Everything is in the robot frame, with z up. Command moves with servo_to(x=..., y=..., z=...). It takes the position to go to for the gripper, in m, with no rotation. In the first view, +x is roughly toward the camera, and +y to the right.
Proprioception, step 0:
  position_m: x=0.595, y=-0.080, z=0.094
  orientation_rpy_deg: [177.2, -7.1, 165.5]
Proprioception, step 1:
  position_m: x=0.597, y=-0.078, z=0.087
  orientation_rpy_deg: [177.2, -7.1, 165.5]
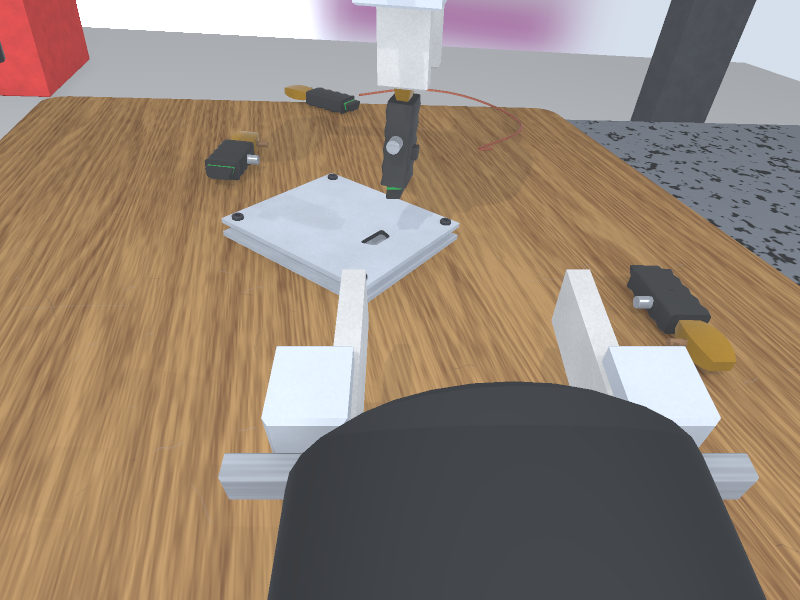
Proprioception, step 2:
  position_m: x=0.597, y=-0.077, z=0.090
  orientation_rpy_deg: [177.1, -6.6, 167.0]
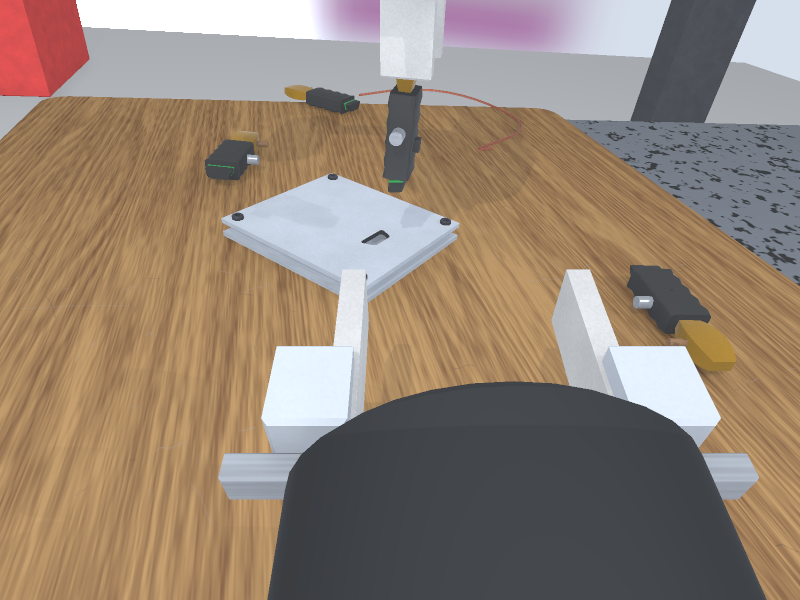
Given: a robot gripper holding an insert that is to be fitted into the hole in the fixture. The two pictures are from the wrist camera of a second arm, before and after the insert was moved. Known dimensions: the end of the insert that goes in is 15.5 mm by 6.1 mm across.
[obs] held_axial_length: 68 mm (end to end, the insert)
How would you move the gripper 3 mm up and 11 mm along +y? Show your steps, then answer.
Now at x=0.597, y=-0.077, z=0.090
Move by x=0.000, y=0.011, z=0.003
x: 0.597 + 0.000 = 0.597
y: -0.077 + 0.011 = -0.066
z: 0.090 + 0.003 = 0.093
=> servo_to(x=0.597, y=-0.066, z=0.093)
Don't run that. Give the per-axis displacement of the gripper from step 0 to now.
x=0.002, y=0.003, z=-0.004
